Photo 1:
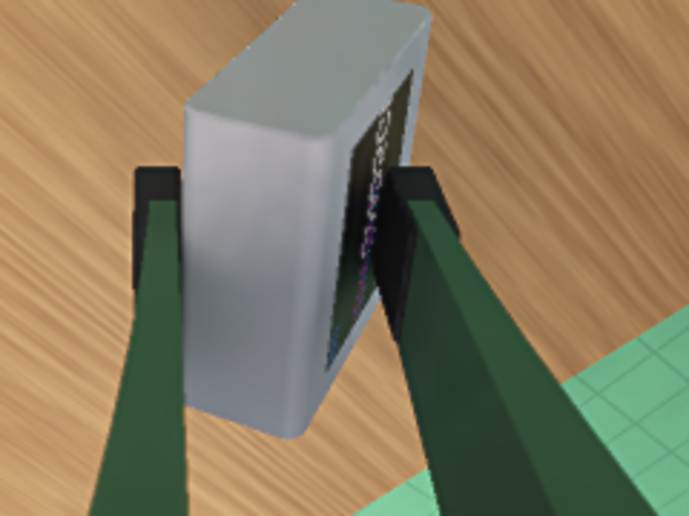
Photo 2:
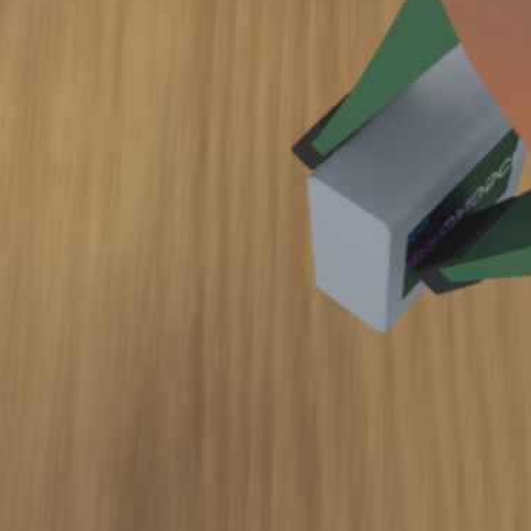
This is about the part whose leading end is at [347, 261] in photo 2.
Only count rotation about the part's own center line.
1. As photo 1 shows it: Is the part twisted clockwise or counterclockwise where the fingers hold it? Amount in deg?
clockwise, 27°
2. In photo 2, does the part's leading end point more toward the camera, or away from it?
toward
